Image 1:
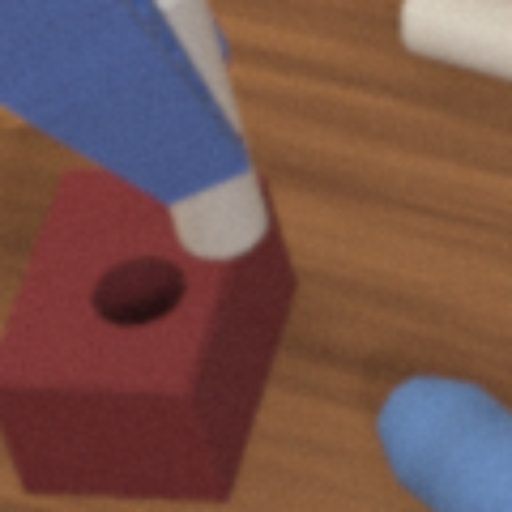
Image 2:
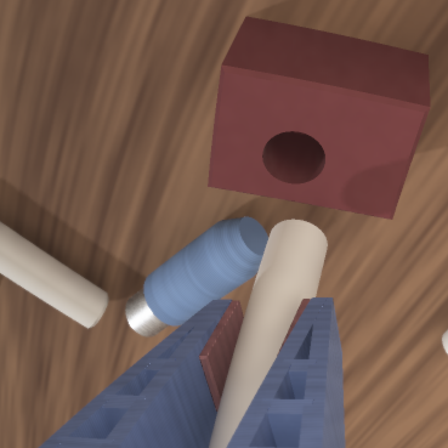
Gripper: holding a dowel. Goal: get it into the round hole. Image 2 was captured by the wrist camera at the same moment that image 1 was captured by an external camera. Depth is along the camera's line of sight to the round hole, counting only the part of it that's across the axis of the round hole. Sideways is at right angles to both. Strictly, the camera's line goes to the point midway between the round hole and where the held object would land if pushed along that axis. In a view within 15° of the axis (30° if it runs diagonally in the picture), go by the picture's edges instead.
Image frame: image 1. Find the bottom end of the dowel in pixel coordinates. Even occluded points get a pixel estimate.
(223, 228)

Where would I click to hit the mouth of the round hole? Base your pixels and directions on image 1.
(139, 291)

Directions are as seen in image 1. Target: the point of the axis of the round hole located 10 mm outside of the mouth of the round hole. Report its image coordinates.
(122, 241)

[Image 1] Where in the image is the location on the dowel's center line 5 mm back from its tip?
(217, 205)

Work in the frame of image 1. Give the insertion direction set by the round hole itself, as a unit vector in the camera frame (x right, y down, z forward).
[0.07, 0.68, 0.73]

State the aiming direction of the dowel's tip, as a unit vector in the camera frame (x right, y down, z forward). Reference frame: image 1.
[0.02, 0.61, 0.80]

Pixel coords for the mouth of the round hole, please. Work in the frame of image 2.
(293, 158)

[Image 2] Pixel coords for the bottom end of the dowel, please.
(299, 237)

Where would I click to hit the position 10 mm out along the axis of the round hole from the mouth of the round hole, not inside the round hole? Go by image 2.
(287, 188)

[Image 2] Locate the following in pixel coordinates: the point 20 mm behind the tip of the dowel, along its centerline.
(278, 313)

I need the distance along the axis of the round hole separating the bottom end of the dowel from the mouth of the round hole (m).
0.0087

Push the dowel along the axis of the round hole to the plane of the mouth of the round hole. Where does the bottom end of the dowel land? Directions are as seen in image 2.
(304, 210)

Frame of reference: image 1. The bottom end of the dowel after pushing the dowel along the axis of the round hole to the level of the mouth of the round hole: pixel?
(237, 271)

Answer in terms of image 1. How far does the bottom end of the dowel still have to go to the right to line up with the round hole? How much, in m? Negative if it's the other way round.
-0.0134

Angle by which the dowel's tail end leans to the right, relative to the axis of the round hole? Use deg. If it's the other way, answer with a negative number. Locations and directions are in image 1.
1

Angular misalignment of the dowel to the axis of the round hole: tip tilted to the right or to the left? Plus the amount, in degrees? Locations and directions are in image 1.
1 degree left

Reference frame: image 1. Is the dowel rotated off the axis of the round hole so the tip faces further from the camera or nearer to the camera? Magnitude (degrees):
6 degrees further
